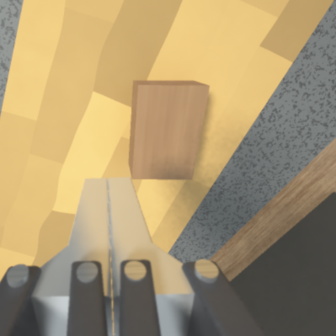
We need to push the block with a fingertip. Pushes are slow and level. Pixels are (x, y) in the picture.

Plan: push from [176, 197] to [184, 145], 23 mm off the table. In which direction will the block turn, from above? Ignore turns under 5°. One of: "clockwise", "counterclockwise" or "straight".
counterclockwise
